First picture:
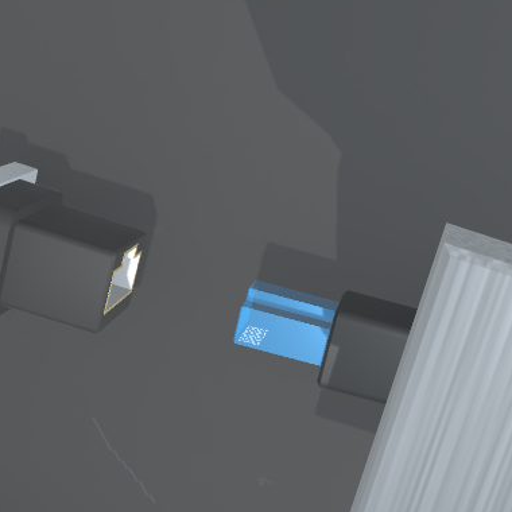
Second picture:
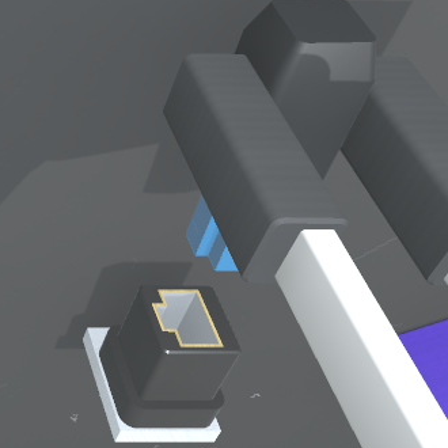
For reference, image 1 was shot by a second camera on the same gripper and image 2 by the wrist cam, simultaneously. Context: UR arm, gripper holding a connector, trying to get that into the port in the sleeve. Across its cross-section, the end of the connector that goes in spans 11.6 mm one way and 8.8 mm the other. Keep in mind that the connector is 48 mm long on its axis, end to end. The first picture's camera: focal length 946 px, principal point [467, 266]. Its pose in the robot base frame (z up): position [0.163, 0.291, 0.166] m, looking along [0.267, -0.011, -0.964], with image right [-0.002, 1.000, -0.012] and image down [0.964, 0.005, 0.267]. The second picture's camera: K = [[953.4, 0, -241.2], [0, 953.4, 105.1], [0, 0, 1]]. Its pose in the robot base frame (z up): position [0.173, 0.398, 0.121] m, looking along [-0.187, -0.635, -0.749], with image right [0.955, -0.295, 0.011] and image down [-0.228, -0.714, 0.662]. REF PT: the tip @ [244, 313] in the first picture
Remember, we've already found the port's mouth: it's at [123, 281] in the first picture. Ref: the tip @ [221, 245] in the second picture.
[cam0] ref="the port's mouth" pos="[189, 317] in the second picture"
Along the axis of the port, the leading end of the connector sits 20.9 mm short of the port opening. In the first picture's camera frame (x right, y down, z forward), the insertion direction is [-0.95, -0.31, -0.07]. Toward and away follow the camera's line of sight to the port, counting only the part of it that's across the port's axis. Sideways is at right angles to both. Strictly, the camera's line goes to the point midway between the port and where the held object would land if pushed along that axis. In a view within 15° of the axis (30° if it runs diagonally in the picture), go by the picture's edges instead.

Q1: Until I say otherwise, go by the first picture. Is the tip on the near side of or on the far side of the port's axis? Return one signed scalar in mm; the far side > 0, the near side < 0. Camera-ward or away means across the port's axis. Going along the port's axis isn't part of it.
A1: 0
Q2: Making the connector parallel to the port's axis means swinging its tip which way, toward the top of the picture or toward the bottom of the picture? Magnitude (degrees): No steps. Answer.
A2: 2° up
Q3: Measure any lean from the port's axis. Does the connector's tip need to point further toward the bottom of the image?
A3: No
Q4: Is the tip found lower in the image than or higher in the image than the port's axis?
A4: higher
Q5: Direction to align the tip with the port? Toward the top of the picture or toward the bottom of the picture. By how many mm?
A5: 1 mm down
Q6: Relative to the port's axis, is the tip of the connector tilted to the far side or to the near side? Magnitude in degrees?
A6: 1° to the far side
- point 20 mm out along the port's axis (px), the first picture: [238, 317]
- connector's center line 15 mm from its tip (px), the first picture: [330, 336]
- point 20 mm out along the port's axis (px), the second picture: [225, 248]
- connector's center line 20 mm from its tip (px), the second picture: [258, 163]
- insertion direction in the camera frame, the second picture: [-0.02, 0.75, 0.66]
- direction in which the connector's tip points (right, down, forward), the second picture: [0.03, 0.75, 0.66]
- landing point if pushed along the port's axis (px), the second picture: [184, 317]
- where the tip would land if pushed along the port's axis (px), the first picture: [124, 275]
